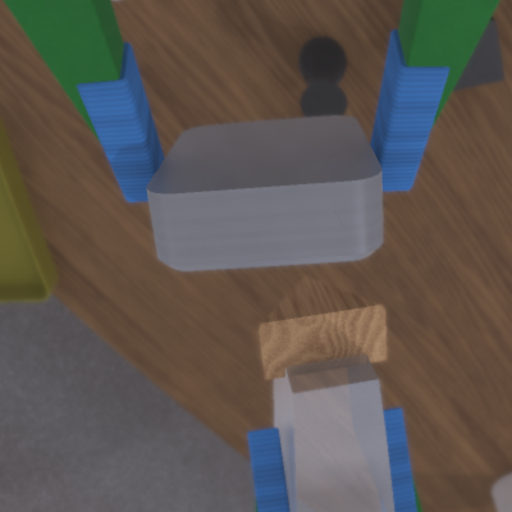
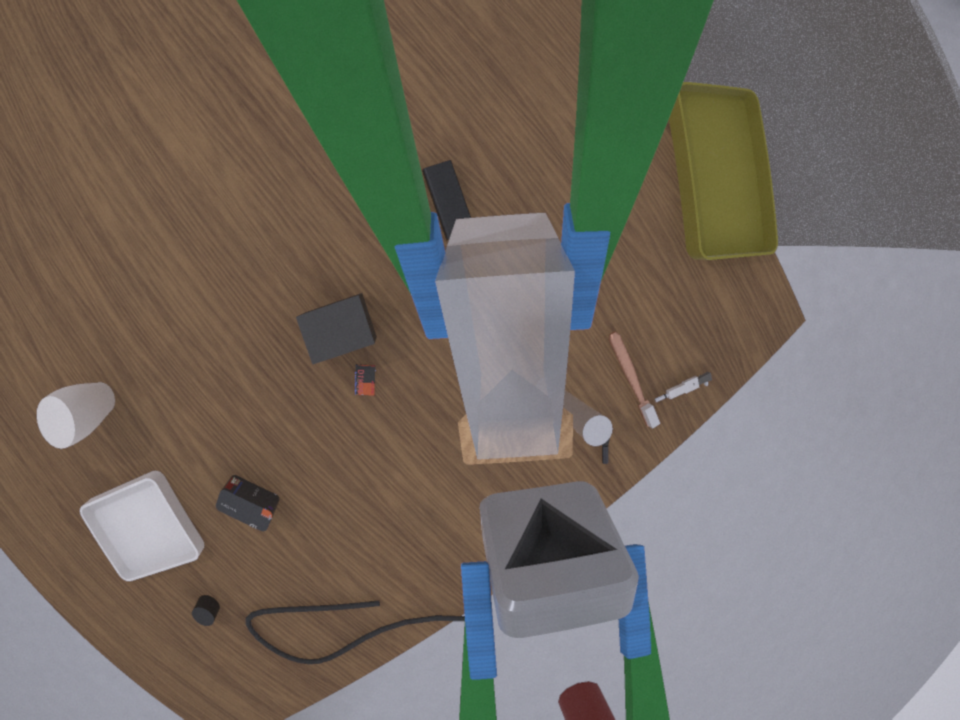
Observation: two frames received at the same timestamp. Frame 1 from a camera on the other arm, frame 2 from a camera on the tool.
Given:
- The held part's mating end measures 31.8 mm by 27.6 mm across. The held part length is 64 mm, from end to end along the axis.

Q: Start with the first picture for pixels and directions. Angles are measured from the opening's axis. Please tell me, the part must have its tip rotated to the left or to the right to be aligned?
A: To the right.
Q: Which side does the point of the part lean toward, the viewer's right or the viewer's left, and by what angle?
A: The viewer's left, 2°
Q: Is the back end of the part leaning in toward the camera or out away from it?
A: toward
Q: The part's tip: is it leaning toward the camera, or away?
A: away
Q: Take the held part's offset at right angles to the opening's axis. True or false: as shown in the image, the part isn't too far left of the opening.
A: True
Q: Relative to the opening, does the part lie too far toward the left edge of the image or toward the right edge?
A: It lies too far toward the right edge.
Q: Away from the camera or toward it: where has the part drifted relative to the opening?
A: Away from it
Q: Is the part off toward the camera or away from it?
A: away
